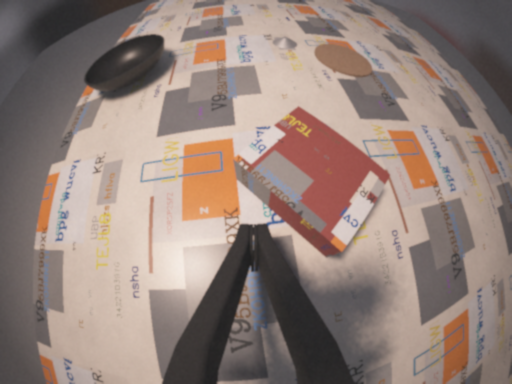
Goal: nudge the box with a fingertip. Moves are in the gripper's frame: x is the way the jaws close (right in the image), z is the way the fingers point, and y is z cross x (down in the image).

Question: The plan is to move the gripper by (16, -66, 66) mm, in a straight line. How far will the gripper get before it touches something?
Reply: About 25 mm

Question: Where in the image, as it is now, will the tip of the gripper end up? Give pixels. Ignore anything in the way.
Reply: (270, 124)

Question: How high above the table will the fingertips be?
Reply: 26 mm

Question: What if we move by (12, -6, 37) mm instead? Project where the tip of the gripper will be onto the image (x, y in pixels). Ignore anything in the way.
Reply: (268, 204)
